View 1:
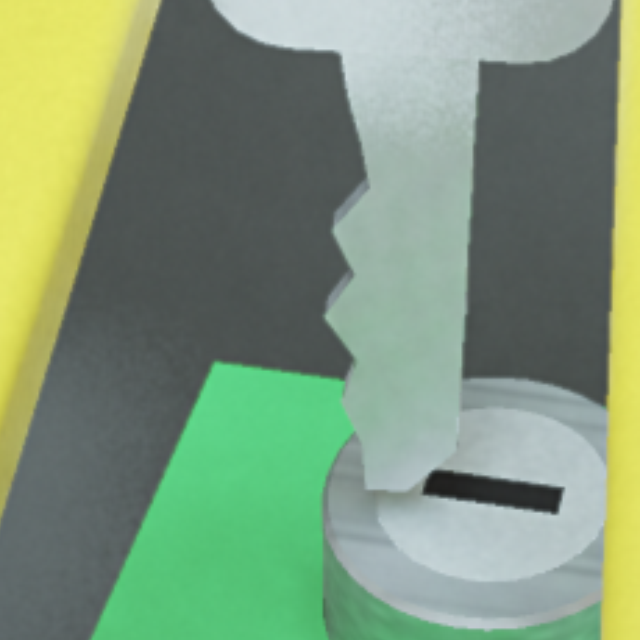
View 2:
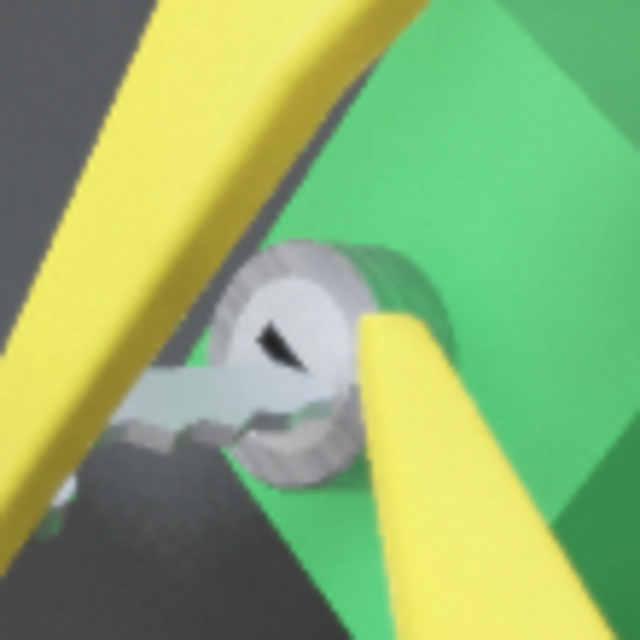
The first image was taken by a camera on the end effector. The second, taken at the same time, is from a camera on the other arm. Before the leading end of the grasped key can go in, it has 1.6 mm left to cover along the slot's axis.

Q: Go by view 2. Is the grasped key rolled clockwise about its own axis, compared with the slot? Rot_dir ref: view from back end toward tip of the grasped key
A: No

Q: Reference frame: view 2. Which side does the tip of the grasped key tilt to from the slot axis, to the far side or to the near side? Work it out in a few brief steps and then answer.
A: If it were straight, the grasped key would be seen about 44° from end-on
It's seen about 50° from end-on
Its back end leans 50 - 44 = 6° to the far side, so its tip points to the near side
=> Near side

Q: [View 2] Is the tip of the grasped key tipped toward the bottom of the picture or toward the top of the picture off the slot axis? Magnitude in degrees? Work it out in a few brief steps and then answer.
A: Tip at (325, 397)
10 mm back along its center line: (223, 406)
If it were straight, that would be at (231, 395)
The difference has a component of 12.1 px toward the bottom of the picture
At about 13.49 px/mm, that's 12.1 / 13.49 = 0.9 mm
Its back end leans asin(0.9 / 10) = 5° that way, so its tip points toward the top of the picture
=> Up, 5 degrees

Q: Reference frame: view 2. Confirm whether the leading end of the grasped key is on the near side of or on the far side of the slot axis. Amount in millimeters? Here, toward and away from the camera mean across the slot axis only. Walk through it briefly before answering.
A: View 2: tip at (325, 397), slot at (289, 364)
View 1: tip at (387, 479), slot at (493, 491)
Let g be the gap along the axis, d the offset away from view 2's camera, and s the offset downward in view 2
s ≈ 2.5 mm
In view 2 it looks -2.9 mm out along the axis: 0.71 g + 0.71 d - 0.01 s = -2.9
In view 1 it looks -6.1 mm across the axis (right is positive): 0.86 d - 0.51 s = -6.1
Solving: g = 1.6 mm, d = -5.6 mm
=> Near side, 5.6 mm
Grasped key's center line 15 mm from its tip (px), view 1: (397, 256)
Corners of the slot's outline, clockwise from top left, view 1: (429, 468), (565, 487), (558, 515), (420, 495)
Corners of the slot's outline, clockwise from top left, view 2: (270, 319), (323, 389), (308, 410), (256, 340)
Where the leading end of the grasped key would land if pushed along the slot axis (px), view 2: (339, 398)
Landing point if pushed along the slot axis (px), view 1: (387, 500)
